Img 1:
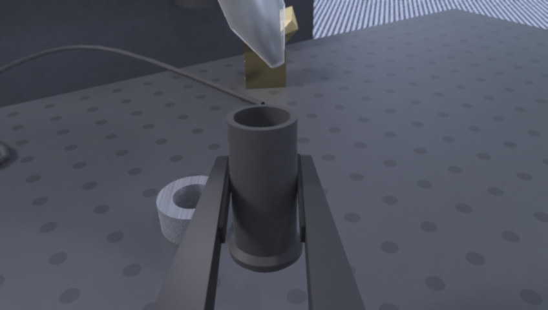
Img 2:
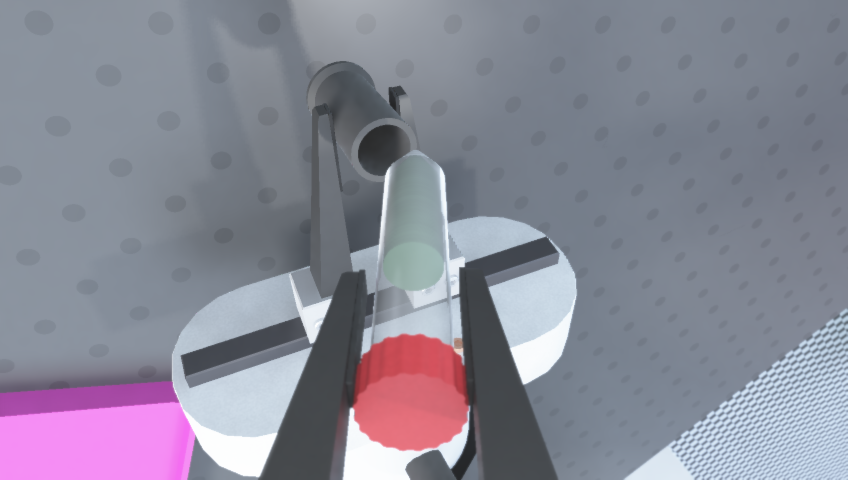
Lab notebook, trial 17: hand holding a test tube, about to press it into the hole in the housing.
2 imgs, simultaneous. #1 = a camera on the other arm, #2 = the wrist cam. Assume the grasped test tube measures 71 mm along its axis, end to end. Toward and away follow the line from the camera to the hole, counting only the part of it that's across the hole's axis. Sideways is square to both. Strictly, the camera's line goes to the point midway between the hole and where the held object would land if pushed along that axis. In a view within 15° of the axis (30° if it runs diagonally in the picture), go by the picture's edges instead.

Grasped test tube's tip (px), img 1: x=277, y=64
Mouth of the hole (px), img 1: x=261, y=116
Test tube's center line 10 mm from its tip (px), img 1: x=259, y=20
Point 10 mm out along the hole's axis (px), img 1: x=260, y=72
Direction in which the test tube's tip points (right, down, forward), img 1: [0.39, 0.83, 0.39]
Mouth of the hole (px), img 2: x=384, y=150
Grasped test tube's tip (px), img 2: x=415, y=156
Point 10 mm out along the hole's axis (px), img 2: x=399, y=169
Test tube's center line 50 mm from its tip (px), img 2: x=412, y=307
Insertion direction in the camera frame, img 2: [-0.37, -0.51, 0.78]
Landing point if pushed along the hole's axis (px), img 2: x=398, y=136
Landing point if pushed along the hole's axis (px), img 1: x=278, y=111
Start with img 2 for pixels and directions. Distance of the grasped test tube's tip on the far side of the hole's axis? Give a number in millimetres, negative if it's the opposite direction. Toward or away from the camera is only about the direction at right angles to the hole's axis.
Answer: -0.6
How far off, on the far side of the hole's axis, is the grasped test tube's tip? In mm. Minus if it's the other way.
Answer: -0.6
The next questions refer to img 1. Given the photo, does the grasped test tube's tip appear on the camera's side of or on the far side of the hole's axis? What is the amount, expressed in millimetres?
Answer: Far side, 2.6 mm
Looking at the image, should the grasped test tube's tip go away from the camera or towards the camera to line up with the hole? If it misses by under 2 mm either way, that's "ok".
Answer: Towards
